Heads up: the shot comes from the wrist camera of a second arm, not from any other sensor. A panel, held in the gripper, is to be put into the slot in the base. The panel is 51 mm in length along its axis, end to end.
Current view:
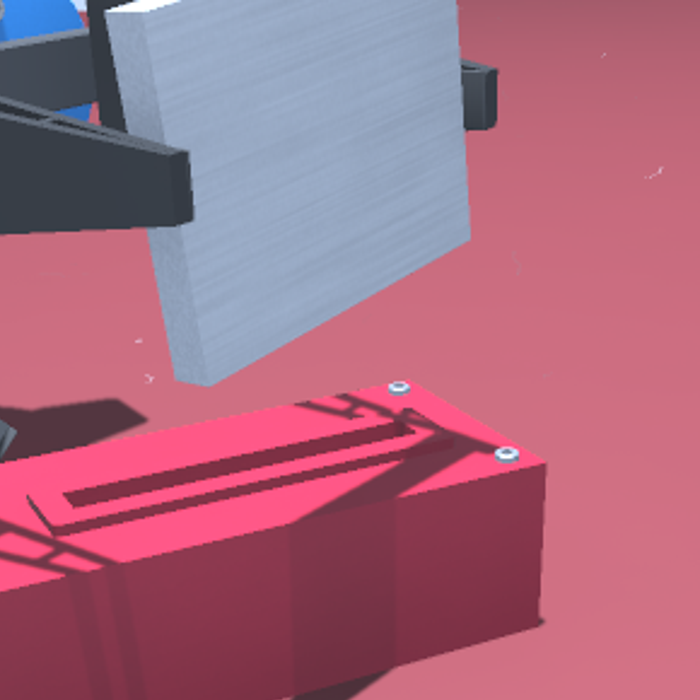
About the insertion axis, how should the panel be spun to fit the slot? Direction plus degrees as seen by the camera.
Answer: CW 25.6°
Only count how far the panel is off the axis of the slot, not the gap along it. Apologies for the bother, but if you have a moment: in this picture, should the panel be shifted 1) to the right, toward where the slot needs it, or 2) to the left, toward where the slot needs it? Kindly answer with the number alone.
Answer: 2
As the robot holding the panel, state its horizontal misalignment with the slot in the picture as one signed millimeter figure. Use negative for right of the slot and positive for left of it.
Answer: -17 mm
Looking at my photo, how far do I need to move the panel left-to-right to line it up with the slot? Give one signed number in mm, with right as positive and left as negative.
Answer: -17 mm
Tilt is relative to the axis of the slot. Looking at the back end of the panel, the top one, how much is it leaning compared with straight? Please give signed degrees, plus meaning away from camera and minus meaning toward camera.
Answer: -2.7°
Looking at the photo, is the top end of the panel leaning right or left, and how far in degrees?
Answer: Left, 4.9°
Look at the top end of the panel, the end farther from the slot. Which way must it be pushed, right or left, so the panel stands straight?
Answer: Right
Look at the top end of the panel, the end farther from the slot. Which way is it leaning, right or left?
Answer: Left
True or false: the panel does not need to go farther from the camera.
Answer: False
